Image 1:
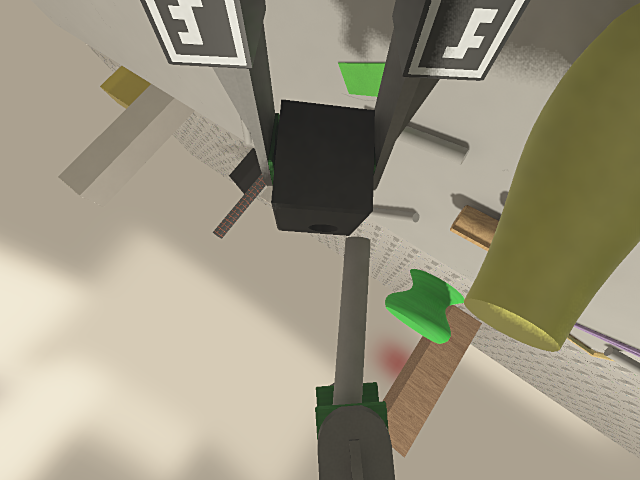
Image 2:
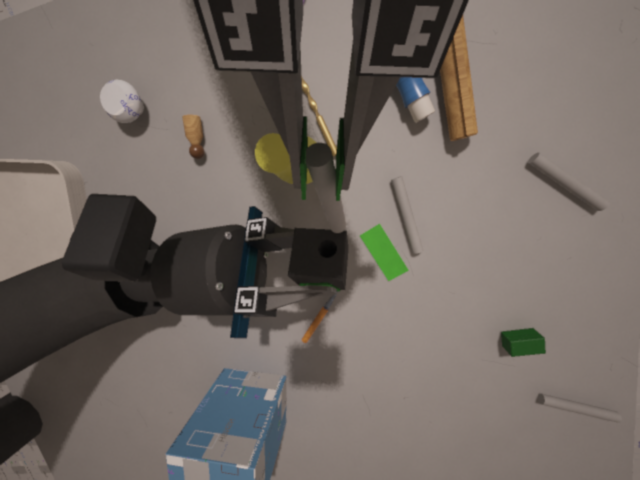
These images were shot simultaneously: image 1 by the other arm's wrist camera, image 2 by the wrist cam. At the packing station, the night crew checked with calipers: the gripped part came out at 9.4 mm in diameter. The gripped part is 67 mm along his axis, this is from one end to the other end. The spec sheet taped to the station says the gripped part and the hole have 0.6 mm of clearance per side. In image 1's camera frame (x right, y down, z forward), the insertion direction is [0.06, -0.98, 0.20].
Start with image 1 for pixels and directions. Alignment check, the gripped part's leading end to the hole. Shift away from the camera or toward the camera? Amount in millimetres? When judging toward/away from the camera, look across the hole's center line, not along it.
7 mm toward

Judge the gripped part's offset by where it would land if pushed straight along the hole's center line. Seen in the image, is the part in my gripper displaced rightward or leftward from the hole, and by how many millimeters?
Rightward, 13 mm

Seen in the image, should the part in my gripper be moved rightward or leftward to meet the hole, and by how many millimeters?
Leftward, 13 mm

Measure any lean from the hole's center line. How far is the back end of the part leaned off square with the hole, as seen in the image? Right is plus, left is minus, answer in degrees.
-2°

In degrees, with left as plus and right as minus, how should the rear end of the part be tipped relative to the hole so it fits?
-2°

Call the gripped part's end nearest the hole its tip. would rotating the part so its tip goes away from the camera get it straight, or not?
no

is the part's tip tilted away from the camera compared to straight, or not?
yes
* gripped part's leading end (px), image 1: x=357, y=239
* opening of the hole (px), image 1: x=323, y=228
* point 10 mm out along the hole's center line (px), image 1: x=321, y=256
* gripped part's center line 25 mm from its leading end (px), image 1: x=353, y=308
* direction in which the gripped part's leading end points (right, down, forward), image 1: [0.10, -0.97, 0.23]
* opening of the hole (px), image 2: x=327, y=248
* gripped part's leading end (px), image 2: x=337, y=225
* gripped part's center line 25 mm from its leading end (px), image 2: x=332, y=206
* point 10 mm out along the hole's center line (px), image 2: x=325, y=243
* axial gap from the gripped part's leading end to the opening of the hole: 2 mm
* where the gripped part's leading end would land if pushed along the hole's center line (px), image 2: x=338, y=226
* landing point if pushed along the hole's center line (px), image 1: x=358, y=234

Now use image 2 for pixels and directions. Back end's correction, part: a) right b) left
a

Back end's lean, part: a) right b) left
b
